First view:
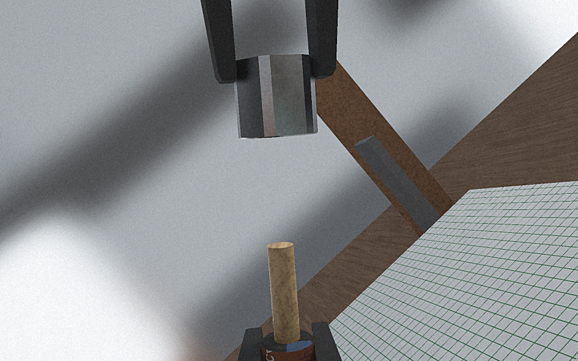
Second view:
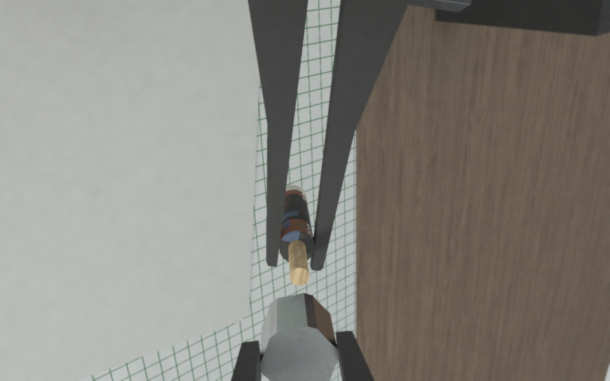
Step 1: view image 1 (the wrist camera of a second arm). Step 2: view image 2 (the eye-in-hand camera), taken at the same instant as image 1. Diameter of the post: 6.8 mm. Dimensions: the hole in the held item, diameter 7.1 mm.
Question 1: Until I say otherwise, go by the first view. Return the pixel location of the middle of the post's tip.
[280, 245]
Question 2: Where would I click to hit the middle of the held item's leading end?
[278, 136]
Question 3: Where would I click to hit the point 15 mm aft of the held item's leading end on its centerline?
[274, 76]
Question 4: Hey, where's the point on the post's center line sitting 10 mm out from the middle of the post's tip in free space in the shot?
[277, 206]
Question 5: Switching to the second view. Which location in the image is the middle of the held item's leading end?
[296, 323]
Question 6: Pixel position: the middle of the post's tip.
[299, 276]
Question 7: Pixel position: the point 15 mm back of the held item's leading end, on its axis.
[298, 352]
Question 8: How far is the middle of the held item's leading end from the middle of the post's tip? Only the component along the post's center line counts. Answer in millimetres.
27.9 mm
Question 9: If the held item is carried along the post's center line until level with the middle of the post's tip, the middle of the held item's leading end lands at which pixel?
[293, 280]
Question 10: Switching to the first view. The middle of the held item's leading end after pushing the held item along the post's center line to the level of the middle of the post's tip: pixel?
[287, 243]
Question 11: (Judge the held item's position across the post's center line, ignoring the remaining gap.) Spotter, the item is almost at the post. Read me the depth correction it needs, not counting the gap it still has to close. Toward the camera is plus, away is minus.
+1.6 mm
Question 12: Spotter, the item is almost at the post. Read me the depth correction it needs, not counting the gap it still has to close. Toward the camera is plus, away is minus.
+1.6 mm
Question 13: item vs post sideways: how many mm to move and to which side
1.8 mm, left
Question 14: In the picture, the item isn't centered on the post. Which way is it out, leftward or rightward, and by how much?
Rightward, 1.8 mm
